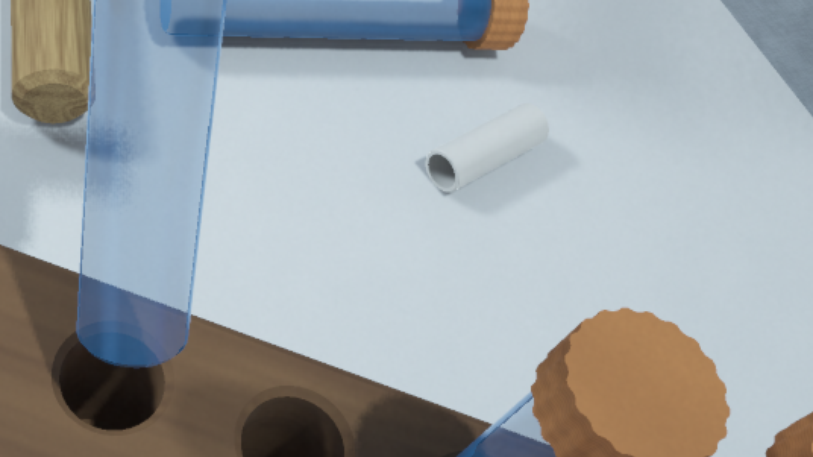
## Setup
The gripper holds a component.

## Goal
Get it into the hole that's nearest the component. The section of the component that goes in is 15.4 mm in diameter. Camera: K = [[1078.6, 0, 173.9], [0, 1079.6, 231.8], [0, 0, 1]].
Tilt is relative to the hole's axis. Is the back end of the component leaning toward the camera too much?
No
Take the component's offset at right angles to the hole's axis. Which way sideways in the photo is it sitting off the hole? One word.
right
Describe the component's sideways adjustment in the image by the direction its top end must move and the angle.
Right, 10°
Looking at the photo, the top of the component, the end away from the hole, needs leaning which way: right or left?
right
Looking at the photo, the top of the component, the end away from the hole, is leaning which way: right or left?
left
